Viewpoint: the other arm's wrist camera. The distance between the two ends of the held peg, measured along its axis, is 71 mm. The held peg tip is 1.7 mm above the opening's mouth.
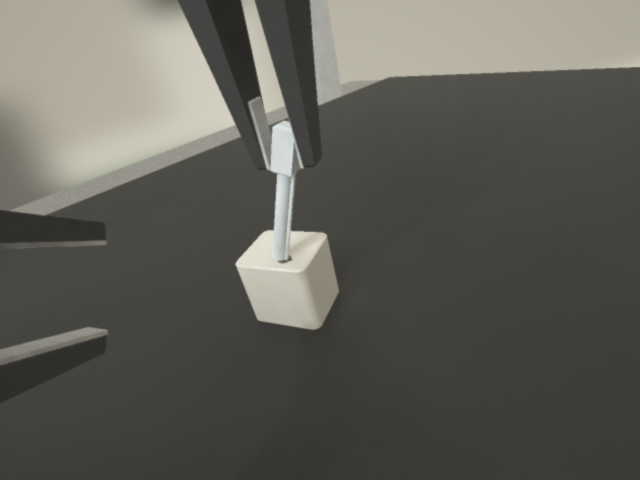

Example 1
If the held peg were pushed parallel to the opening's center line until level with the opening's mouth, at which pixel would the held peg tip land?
[280, 258]
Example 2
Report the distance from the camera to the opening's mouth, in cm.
19.7 cm
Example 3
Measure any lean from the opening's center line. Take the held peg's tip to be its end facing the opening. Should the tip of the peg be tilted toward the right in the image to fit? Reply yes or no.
yes
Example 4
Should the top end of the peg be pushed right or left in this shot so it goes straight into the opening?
Left.
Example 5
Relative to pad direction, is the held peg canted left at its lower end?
Yes
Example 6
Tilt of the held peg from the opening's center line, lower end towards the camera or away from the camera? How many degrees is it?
Away, 6°
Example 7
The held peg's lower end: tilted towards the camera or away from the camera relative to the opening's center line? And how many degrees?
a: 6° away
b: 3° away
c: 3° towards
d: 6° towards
a
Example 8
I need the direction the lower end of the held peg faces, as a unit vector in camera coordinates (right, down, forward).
[-0.12, 0.83, 0.54]
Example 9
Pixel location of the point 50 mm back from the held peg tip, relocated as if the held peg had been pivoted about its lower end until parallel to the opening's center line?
[252, 169]
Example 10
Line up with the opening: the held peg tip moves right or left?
Right
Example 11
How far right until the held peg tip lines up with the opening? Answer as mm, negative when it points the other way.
2.2
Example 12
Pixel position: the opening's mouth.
[284, 259]
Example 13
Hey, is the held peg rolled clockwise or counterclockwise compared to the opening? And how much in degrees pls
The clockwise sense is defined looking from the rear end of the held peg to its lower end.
Counterclockwise, 1°
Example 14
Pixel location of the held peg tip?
[279, 256]
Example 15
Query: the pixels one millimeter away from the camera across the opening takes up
1.0
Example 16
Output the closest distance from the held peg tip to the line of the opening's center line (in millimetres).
2.7 mm
